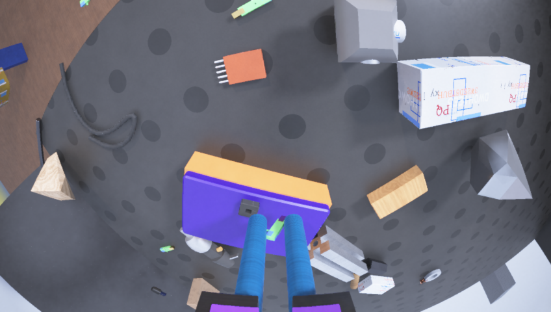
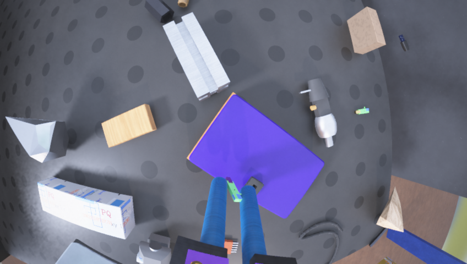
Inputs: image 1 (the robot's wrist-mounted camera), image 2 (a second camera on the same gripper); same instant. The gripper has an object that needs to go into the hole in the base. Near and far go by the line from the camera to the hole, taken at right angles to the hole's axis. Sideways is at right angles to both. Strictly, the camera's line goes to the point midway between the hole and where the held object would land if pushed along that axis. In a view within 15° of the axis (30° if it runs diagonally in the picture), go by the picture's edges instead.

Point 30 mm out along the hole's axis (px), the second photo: (263, 201)
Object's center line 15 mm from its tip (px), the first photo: (276, 229)
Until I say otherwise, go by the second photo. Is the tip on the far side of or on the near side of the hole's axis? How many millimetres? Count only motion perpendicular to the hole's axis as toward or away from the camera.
Near side, 18 mm
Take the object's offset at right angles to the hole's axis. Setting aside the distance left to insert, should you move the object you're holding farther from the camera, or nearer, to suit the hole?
Farther
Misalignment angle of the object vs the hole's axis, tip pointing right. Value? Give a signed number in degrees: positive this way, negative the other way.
-3.8
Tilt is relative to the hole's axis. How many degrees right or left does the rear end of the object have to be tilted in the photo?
3.8° left.
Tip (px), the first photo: (283, 217)
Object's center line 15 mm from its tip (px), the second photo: (233, 190)
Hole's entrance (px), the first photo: (248, 211)
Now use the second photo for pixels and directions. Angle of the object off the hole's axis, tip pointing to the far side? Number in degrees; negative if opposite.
-25.1
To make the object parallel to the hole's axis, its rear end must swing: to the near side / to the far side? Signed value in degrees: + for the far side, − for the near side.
-25.1
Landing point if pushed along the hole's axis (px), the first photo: (283, 214)
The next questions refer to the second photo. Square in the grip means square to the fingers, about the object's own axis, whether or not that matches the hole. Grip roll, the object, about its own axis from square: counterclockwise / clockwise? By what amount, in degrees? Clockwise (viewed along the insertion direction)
Hard to tell from this view: probably between 17.0° clockwise and 38.0° counterclockwise. I'd look again from closer, or from another side.
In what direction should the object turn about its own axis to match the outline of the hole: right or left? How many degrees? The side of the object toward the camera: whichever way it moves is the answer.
Unclear from this view: probably between 3.0° left and 53.0° right. A closer look or another angle would help.
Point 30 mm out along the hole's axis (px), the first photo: (243, 246)
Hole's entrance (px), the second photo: (254, 187)
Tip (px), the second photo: (227, 178)
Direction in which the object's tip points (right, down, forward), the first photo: [0.35, -0.24, 0.91]
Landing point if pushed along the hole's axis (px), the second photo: (227, 177)
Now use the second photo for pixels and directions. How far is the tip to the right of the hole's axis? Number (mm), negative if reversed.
-17
